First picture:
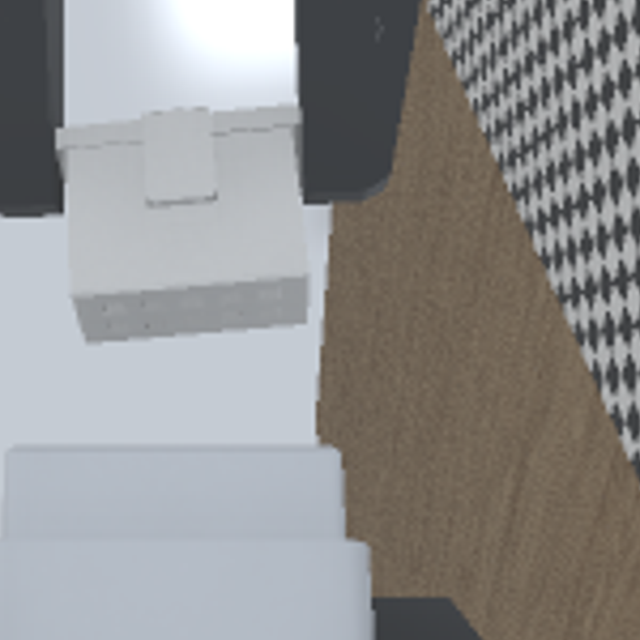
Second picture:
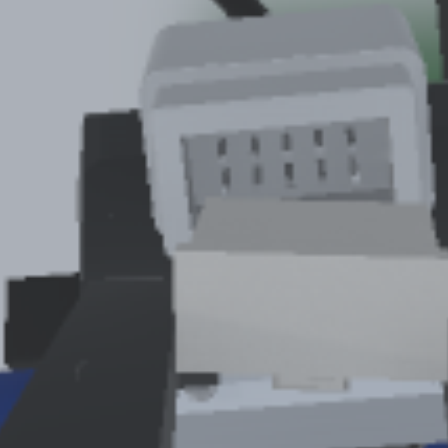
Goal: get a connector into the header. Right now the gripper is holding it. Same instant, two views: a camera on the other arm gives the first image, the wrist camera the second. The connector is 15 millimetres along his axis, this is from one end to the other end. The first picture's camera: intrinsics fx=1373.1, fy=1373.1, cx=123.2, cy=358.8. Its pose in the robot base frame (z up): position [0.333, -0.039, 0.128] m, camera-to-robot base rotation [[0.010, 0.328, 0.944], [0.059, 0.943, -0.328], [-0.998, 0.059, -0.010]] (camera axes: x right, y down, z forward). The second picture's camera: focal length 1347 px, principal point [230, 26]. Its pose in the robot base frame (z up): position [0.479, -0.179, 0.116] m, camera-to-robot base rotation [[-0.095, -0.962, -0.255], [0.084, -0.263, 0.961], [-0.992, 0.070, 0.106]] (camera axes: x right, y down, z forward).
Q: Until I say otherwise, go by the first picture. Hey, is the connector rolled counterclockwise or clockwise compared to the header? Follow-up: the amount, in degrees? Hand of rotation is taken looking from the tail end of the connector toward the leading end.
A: Clockwise, 6 degrees
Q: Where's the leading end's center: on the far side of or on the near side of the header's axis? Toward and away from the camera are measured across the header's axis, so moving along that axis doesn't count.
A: Near side
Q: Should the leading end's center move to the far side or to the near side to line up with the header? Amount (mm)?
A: Far side, 1.9 mm
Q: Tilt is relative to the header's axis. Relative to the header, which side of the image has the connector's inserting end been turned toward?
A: Right
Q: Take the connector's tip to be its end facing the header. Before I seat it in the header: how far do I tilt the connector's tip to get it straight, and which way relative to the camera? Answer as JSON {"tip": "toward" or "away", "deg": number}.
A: {"tip": "away", "deg": 7}
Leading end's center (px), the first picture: [192, 311]
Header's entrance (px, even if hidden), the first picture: [170, 470]
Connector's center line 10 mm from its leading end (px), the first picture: [184, 202]
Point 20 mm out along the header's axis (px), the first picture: [167, 230]
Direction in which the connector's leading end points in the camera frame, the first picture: [0.05, 0.90, -0.44]
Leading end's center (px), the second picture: [315, 249]
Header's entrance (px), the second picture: [288, 174]
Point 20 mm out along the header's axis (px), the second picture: [293, 271]
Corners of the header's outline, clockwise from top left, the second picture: [179, 136], [388, 117], [396, 213], [191, 231]
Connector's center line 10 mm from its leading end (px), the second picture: [313, 291]
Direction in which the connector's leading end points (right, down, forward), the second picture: [0.08, -0.14, 0.99]
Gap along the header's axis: 12.2 mm
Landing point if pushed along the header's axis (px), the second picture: [311, 193]
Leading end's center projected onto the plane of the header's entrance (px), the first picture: [195, 464]
